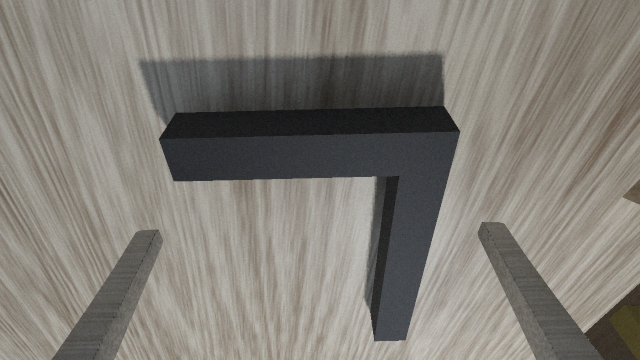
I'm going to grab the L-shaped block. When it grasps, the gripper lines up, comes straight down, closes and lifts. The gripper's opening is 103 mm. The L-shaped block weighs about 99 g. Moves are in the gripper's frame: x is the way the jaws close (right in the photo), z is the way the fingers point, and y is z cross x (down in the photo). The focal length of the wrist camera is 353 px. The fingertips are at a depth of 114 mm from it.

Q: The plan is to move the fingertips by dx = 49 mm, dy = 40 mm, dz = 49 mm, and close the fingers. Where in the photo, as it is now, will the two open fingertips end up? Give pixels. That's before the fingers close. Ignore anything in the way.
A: [314, 214] and [519, 209]

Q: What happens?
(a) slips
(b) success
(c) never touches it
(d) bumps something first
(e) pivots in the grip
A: b

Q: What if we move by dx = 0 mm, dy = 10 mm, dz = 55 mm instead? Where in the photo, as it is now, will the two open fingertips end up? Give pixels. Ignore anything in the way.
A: [207, 161] and [430, 156]

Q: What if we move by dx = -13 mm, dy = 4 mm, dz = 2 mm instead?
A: [129, 239] and [436, 232]

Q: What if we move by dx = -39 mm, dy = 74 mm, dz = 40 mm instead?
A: [153, 275] and [343, 271]

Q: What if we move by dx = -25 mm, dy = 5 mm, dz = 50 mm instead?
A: [145, 161] and [377, 156]
